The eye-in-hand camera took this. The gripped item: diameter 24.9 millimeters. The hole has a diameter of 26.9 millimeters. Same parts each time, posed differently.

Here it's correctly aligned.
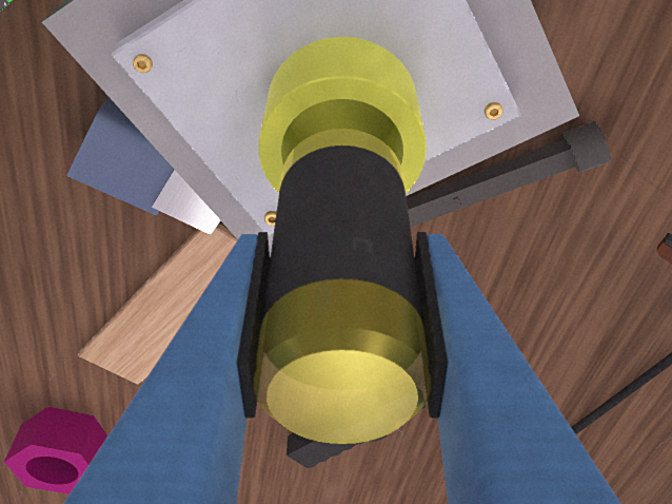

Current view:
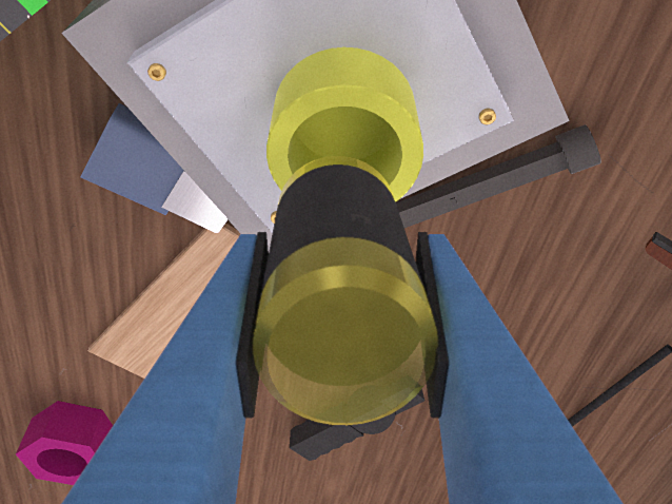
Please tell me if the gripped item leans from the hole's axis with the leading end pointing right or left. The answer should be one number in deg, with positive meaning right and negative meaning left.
-2
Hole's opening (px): (345, 157)

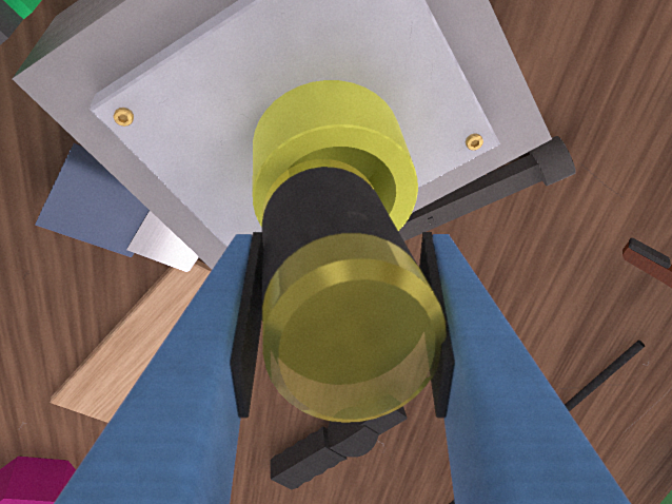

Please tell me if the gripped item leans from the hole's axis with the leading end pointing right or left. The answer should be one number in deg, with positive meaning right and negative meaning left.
-3
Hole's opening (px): (336, 198)
